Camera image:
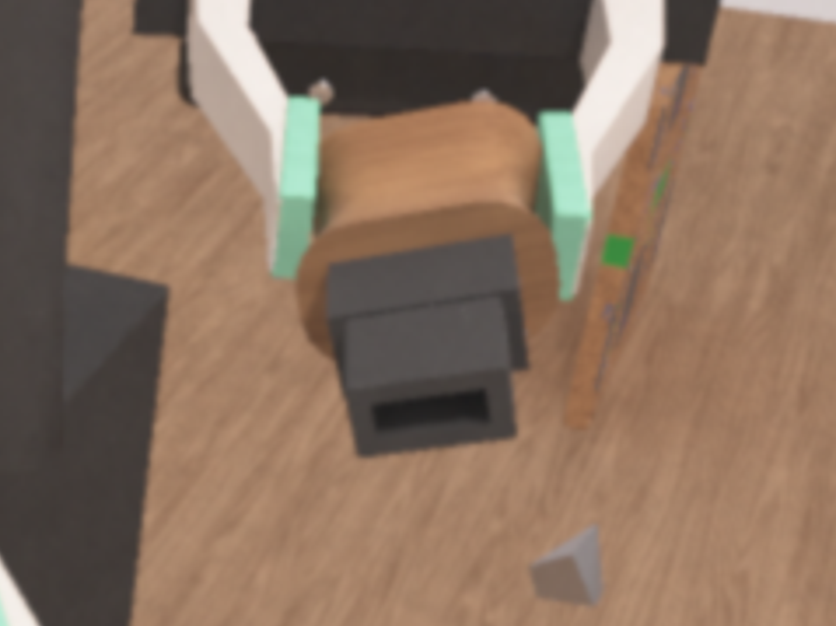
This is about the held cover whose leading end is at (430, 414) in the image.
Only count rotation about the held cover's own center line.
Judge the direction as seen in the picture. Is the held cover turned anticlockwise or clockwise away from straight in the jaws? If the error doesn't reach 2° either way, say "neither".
Anticlockwise

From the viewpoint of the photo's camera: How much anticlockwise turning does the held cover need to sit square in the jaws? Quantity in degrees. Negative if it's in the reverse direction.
-16

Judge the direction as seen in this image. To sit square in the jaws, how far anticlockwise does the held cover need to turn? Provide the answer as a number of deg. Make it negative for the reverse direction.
-16

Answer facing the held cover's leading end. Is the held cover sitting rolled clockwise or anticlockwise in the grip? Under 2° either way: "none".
Anticlockwise
